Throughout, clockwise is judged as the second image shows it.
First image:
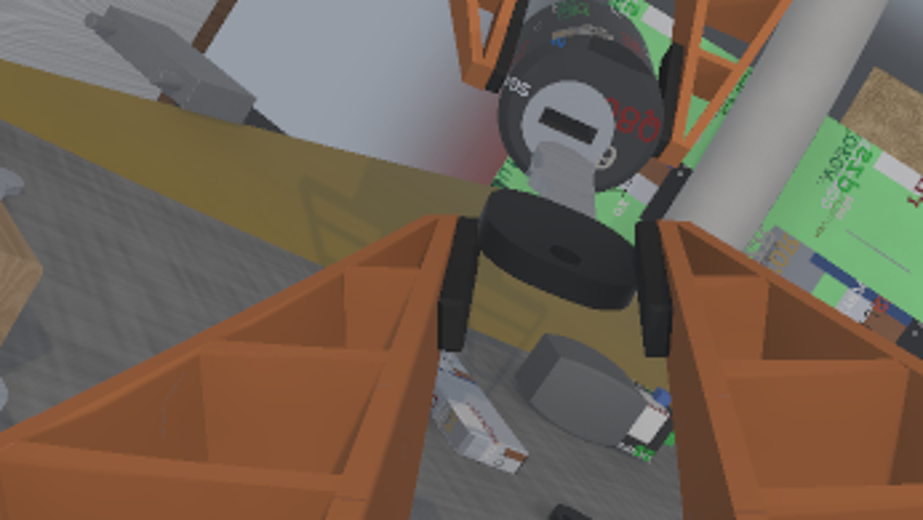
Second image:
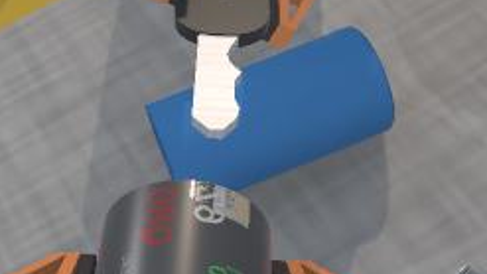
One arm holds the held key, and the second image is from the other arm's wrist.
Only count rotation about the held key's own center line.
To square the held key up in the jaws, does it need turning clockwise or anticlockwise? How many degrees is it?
Clockwise, 22°
